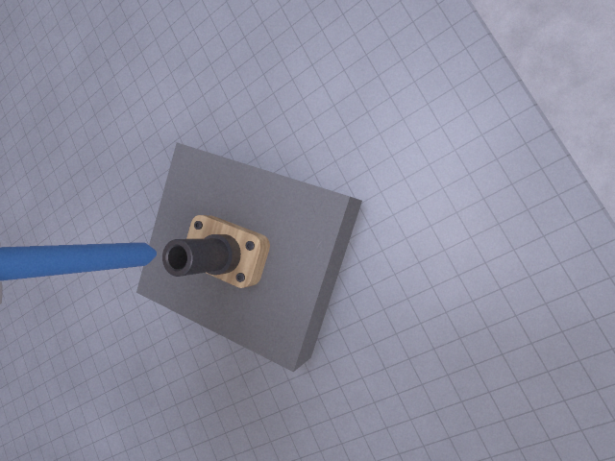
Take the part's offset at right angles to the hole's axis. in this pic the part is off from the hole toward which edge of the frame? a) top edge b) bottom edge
a
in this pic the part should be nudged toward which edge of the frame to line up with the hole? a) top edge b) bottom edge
b
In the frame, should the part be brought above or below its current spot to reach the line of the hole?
Below
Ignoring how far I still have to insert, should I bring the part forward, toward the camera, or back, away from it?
I should bring it back.
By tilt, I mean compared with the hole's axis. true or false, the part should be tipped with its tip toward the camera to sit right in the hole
false
